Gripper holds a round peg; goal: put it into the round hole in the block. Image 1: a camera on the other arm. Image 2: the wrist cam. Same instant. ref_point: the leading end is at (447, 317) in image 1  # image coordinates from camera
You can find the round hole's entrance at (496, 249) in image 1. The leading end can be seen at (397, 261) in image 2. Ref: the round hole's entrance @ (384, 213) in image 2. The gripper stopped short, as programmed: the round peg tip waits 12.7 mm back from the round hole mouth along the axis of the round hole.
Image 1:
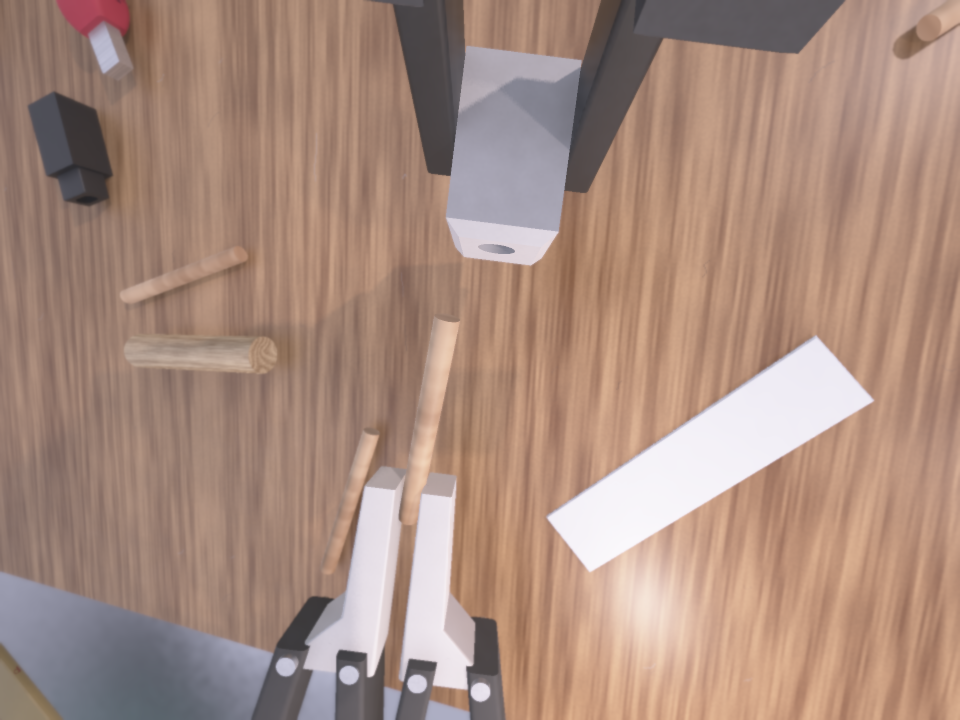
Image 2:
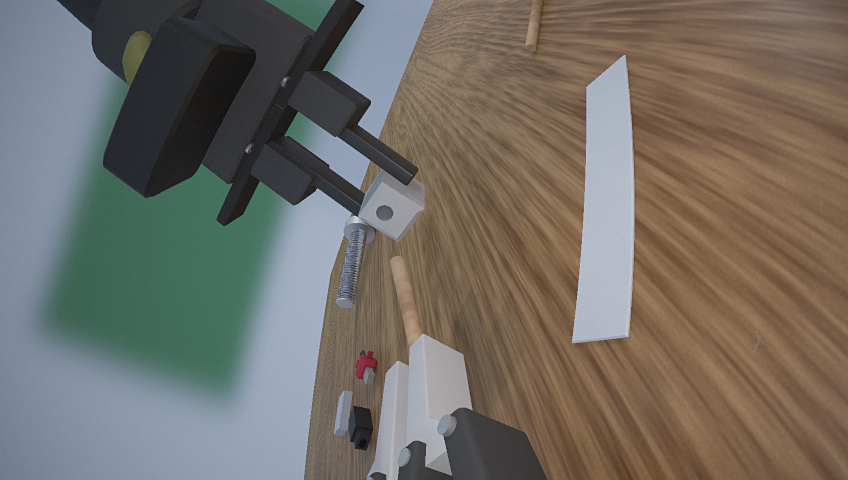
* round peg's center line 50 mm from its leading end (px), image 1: (412, 499)
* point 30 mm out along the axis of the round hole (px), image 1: (475, 413)
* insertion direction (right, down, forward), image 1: [0.13, -0.99, -0.05]
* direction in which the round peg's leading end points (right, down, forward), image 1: [0.22, -0.90, -0.37]
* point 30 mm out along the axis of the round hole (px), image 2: (377, 250)
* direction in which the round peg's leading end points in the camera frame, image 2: [-0.21, -0.68, 0.71]
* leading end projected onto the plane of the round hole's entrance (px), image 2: (398, 245)
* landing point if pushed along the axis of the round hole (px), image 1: (454, 258)
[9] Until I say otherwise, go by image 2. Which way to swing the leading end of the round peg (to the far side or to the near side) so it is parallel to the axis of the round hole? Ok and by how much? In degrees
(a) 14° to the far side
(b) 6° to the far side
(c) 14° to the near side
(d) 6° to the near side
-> a
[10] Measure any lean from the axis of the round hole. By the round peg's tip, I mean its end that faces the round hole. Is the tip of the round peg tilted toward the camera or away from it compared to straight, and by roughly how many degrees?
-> Toward the camera, 14°
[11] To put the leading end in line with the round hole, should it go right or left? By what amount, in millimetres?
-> left, 7.5 mm
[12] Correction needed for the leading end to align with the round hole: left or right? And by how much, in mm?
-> left, 7.5 mm
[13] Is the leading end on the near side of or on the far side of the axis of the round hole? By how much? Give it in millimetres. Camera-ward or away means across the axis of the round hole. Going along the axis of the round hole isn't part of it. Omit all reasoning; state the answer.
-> far side, 13.1 mm
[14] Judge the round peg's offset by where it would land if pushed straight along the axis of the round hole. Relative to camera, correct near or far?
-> Near
